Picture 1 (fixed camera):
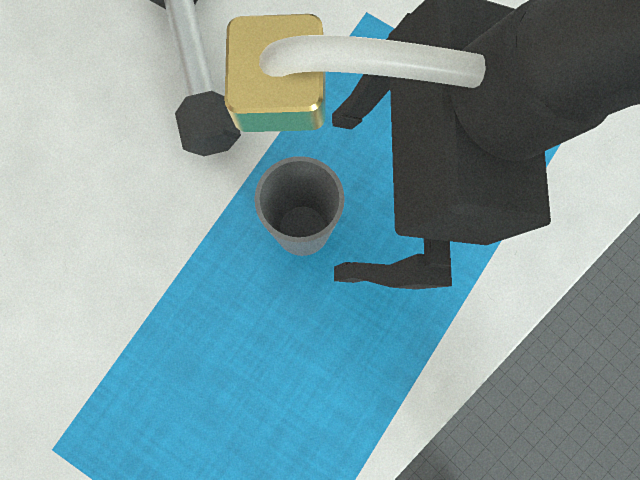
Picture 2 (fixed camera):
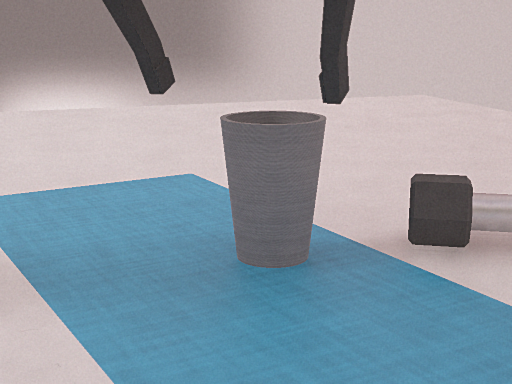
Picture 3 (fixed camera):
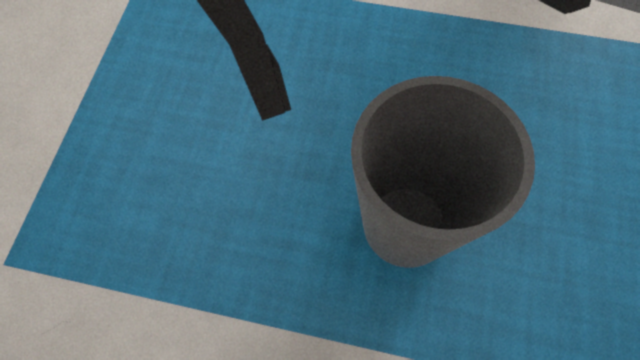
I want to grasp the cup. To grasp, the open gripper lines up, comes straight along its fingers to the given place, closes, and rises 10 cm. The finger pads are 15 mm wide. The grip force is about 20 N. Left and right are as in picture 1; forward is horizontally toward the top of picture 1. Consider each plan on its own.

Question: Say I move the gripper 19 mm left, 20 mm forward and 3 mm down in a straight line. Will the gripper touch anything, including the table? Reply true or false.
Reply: false

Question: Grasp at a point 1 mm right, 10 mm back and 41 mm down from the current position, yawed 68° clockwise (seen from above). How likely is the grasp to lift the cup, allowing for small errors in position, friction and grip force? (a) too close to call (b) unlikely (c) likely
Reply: b

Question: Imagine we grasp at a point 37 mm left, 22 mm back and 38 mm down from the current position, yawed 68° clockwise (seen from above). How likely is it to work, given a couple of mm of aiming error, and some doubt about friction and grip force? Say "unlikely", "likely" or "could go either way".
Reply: unlikely
